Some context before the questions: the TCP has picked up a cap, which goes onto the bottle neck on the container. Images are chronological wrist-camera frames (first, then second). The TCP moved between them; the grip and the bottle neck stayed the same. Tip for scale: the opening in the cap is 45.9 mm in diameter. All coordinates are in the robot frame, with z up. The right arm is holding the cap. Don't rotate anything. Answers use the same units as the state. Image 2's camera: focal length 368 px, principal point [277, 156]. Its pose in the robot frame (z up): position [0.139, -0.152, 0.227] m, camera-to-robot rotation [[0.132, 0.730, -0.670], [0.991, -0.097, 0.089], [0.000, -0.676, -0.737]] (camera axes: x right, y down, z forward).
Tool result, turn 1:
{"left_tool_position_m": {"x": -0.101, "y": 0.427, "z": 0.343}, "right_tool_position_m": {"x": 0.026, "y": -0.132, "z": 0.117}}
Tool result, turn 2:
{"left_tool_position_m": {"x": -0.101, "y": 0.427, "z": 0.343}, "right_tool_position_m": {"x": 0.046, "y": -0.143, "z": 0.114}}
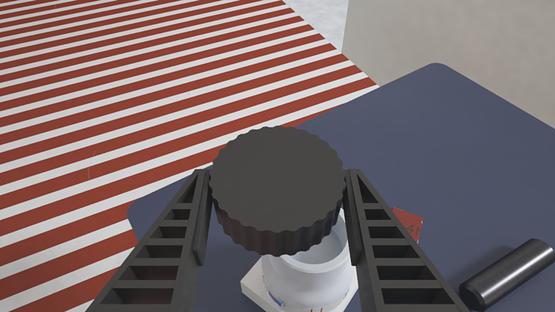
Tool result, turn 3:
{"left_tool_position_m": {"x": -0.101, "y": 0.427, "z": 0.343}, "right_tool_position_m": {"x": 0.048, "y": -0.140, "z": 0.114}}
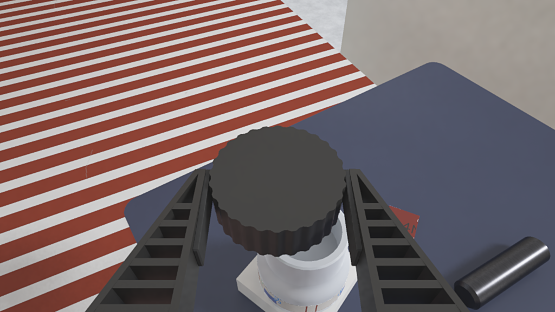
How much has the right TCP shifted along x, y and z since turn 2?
{"x": 0.002, "y": 0.003, "z": 0.000}
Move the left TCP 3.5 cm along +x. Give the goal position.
{"x": -0.066, "y": 0.427, "z": 0.343}
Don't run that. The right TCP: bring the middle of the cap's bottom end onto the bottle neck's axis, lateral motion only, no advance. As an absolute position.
{"x": 0.040, "y": -0.124, "z": 0.114}
